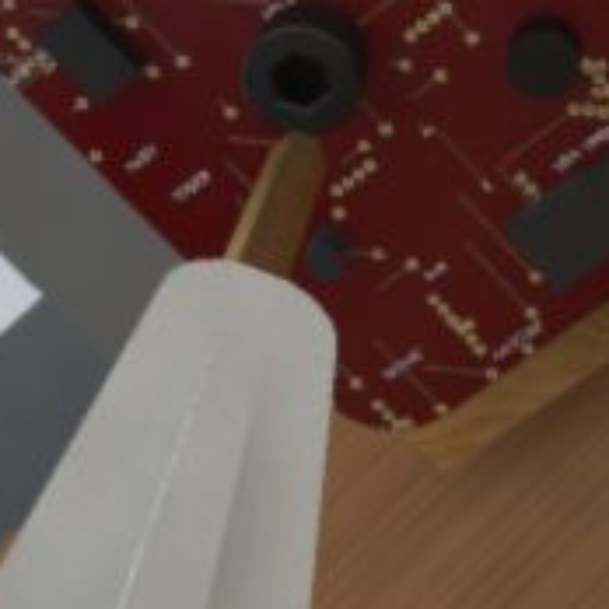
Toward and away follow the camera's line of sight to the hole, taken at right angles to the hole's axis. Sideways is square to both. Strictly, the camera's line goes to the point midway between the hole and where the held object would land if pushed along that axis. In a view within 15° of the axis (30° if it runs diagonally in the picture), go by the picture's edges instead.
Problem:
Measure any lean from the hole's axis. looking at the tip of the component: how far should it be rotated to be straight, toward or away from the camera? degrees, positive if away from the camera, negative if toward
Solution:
-7°
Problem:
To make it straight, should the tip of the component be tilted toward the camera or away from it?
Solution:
The tip should be tilted 7° toward the camera.
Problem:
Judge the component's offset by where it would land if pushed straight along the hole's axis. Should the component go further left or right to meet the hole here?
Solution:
left
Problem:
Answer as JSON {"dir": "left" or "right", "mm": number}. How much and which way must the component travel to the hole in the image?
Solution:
{"dir": "left", "mm": 2.9}
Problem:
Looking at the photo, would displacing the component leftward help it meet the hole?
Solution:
Yes
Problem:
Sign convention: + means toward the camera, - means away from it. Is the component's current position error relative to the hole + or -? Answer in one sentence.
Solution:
The error is -.
